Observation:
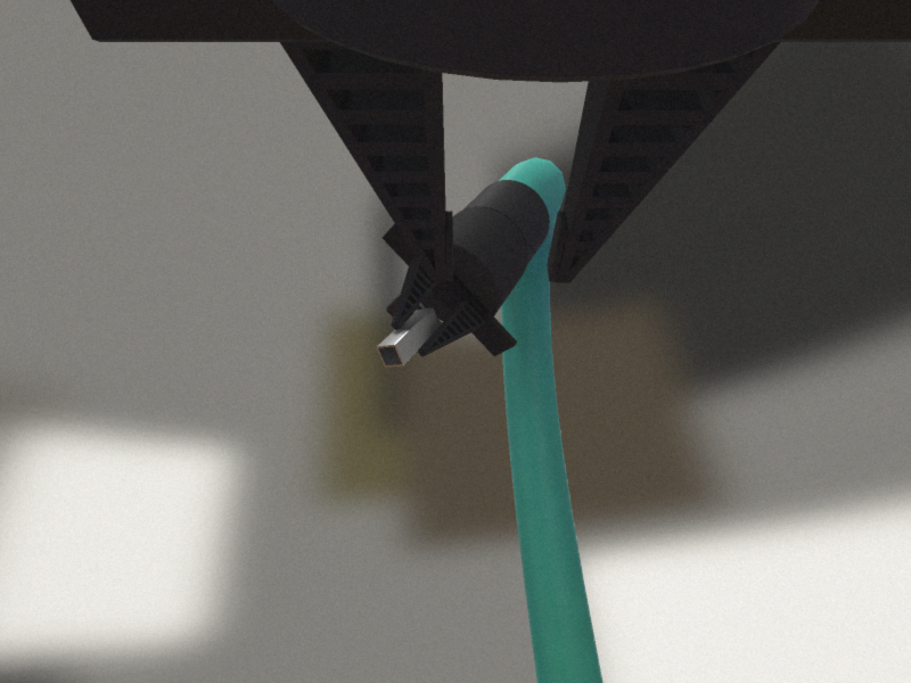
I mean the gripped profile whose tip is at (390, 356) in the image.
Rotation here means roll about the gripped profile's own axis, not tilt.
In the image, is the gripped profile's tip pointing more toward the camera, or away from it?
Toward
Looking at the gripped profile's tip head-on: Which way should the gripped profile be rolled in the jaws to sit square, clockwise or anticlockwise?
Anticlockwise
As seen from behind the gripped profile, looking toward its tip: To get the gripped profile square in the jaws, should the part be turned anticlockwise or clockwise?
Clockwise
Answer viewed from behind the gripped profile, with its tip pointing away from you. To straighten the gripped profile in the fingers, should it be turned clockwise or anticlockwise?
Clockwise
